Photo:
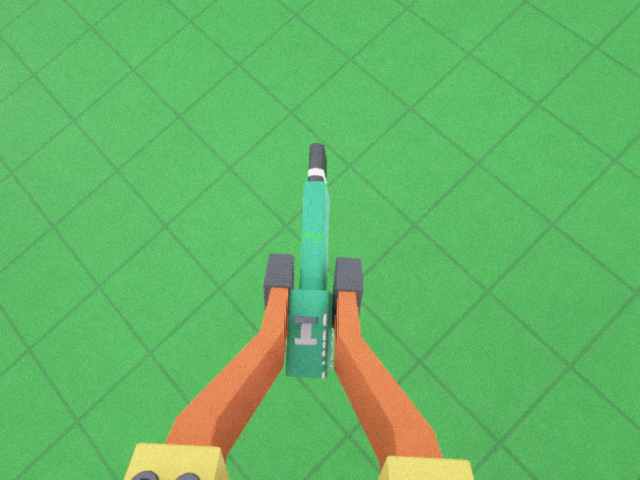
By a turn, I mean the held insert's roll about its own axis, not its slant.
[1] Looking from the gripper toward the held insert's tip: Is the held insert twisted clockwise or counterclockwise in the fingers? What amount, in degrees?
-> counterclockwise, 7.0°

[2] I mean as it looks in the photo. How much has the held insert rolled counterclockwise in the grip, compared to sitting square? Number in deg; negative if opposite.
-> 7.0
